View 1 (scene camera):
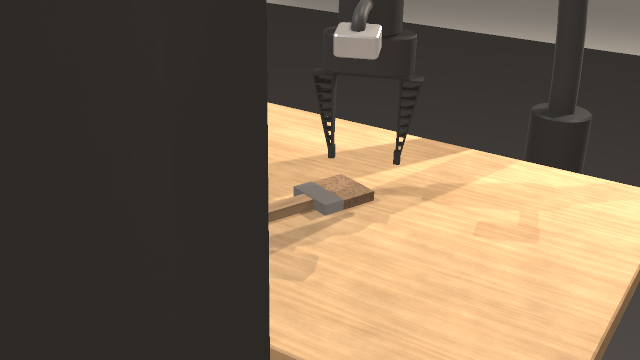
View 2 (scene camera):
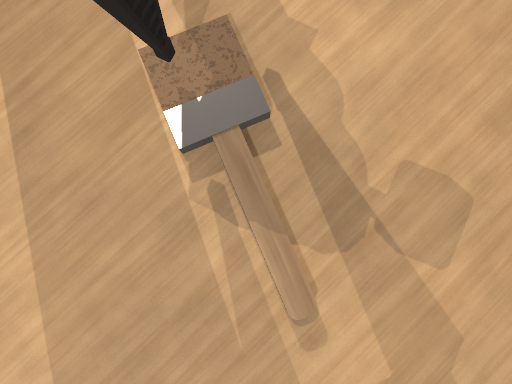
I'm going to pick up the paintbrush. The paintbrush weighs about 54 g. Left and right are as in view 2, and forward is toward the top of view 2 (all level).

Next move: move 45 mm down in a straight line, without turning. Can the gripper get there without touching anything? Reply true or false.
false
